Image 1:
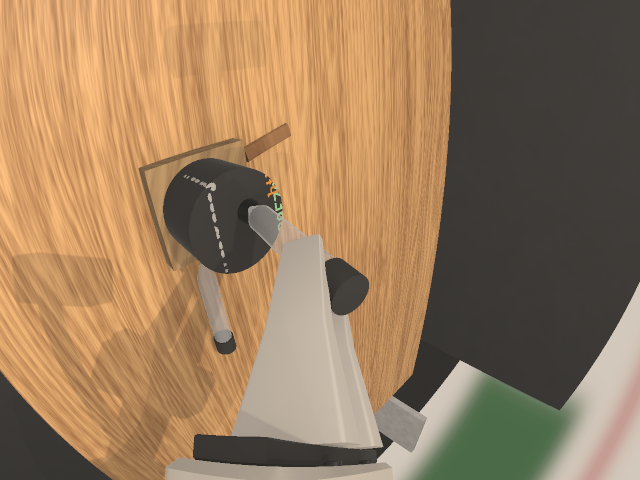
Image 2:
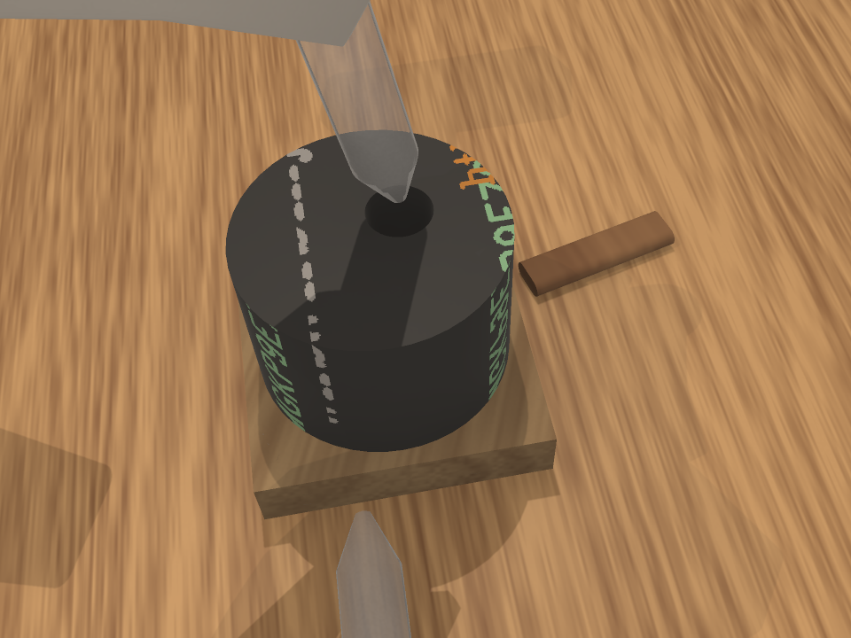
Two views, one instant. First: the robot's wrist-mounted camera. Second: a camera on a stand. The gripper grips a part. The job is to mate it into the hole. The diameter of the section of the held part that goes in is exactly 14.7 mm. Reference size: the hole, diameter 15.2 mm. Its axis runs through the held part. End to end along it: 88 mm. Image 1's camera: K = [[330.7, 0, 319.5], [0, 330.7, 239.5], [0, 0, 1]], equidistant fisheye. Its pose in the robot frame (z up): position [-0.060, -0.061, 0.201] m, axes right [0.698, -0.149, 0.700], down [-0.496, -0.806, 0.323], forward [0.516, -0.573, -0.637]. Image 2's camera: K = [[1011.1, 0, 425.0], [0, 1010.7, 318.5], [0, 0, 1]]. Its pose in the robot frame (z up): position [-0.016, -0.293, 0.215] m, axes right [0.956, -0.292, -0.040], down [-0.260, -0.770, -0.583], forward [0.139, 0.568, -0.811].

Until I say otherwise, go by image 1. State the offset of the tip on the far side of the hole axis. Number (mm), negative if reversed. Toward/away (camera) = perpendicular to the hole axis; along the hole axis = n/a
-1
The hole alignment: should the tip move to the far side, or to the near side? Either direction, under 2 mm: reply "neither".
neither
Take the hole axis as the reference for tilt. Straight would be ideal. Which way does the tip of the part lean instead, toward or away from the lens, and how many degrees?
Away from the lens, 6°
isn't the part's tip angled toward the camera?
no
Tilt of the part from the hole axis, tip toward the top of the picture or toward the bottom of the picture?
up
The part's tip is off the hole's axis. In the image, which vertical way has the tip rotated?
Up
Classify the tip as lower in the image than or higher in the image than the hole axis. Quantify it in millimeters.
higher, 2 mm
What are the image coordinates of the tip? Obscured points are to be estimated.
[251, 209]
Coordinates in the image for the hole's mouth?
[248, 211]
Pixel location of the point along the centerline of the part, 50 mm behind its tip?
[296, 249]
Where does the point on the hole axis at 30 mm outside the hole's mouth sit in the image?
[281, 226]
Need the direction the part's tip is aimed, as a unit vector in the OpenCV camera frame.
[-0.56, -0.42, 0.71]
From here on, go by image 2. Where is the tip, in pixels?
[398, 196]
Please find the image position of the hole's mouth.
[399, 210]
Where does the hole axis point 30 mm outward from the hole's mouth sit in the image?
[389, 107]
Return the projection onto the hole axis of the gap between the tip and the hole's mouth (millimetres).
3 mm
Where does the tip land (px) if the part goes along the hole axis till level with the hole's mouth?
[399, 204]
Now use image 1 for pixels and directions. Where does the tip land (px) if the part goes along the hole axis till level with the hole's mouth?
[248, 208]
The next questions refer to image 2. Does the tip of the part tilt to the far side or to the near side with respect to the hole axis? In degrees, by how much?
far side, 3 deg
